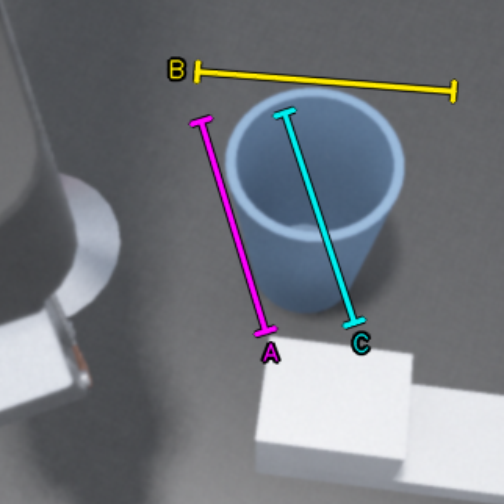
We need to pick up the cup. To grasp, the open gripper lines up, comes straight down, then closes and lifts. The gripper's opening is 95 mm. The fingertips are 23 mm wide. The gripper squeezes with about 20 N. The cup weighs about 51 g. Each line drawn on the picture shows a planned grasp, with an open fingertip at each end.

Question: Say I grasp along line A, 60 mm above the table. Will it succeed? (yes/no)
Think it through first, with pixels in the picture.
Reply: Open fingertips: (201, 121) and (265, 331)
Way in: clear.
The fingers overlap it by 30 mm from their tips.
They meet a corner or a slope.
That's too steep for friction to hold.
Answer: no
